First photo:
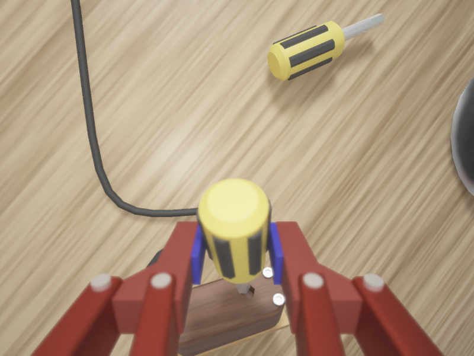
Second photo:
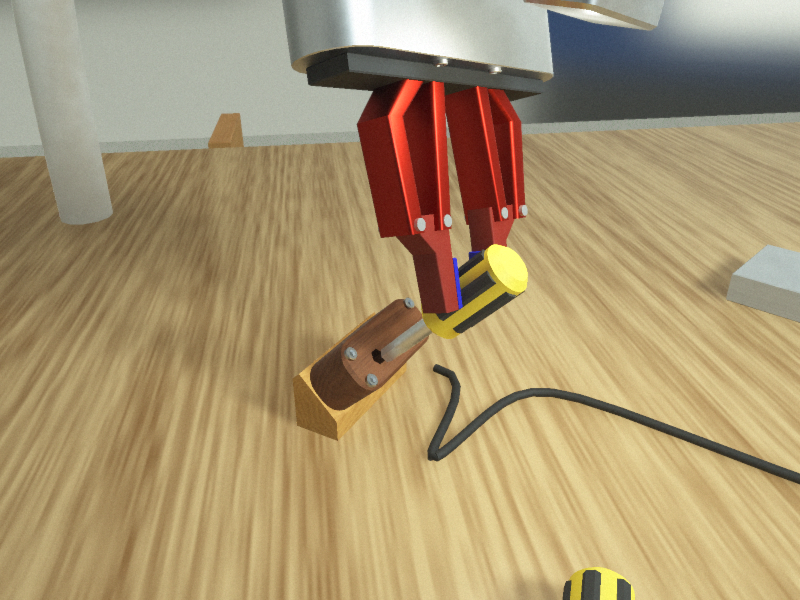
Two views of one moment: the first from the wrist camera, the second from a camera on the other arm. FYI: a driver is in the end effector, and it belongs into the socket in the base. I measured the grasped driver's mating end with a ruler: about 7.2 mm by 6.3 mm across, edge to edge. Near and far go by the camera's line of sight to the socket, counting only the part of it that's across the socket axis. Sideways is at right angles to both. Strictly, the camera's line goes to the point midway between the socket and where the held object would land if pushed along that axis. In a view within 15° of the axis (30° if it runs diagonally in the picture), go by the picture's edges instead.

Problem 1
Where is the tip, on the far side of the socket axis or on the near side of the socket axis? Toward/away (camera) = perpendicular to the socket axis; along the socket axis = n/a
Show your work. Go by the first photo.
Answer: The first photo: tip at [243, 287], socket at [247, 291]
The second photo: tip at [386, 355], socket at [378, 356]
Let g be the gap along the axis, d the offset away from the first photo's camera, and s the offset to the right in the first photo
s ≈ -2.4 mm
In the first photo it looks 1.9 mm out along the axis: 0.33 g + 0.94 d + 0.02 s = 1.9
In the second photo it looks 3.1 mm out along the axis: 0.72 g - 0.14 d - 0.68 s = 3.1
Solving: g = 2.3 mm, d = 1.3 mm
Answer: far side
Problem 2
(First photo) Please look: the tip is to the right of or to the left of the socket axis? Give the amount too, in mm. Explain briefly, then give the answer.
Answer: Tip at [243, 287], socket at [247, 291]
Gap along the axis ≈ 2.3 mm
Pushed straight in, it lands at [243, 288]
Its miss has a component of 4.7 px left
Scale that way ≈ 1.98 px/mm
Offset = 4.7 / 1.98 = 2.4 mm
Answer: left, 2.4 mm
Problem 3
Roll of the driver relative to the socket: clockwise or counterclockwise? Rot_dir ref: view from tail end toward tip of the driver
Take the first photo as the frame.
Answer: clockwise
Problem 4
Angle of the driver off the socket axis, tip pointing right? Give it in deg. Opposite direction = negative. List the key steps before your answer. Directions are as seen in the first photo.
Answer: Tip at [243, 287]
50 mm back along its center line: [237, 242]
If it were straight, that would be at [242, 237]
The difference has a component of 4.2 px left
At about 2.72 px/mm, that's 4.2 / 2.72 = 1.5 mm
Its tail end leans asin(1.5 / 50) = 2° that way, so its tip points right
Answer: 2
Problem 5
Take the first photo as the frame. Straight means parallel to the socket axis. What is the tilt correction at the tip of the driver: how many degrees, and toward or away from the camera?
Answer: 2° toward the camera
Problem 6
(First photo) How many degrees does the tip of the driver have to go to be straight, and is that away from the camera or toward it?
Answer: 2°, toward the camera
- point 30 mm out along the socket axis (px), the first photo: [248, 266]
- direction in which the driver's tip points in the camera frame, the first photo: [0.06, 0.63, 0.78]
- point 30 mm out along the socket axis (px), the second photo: [421, 327]
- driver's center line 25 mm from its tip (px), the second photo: [422, 329]
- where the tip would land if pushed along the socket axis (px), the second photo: [382, 357]
